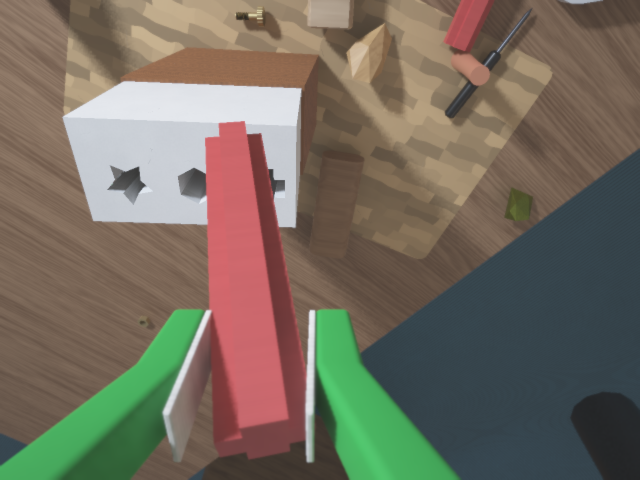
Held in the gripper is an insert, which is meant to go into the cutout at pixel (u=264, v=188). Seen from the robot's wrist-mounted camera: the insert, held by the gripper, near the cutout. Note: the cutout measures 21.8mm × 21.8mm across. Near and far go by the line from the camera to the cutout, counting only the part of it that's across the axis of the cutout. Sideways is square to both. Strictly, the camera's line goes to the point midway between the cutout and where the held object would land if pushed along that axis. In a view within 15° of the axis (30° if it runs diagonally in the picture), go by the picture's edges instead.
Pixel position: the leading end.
[234, 145]
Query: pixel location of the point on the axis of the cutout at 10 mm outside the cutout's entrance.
[261, 197]
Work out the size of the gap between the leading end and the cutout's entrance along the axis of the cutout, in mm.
39.3 mm
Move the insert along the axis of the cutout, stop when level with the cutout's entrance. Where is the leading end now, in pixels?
[248, 116]
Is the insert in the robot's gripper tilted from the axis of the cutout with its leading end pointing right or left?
left
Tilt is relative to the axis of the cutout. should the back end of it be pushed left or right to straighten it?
left
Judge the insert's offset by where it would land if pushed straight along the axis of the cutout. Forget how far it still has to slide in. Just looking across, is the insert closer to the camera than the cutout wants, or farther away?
closer
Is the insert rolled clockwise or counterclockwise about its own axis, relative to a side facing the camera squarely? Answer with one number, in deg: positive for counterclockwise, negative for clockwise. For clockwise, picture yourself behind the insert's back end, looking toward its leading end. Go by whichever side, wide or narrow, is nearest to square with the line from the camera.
+1
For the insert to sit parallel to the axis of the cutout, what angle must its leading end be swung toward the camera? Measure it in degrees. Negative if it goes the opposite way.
-10
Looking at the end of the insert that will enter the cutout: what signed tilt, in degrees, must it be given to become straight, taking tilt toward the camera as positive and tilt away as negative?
-10°
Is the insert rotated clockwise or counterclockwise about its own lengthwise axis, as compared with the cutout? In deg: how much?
counterclockwise, 2°
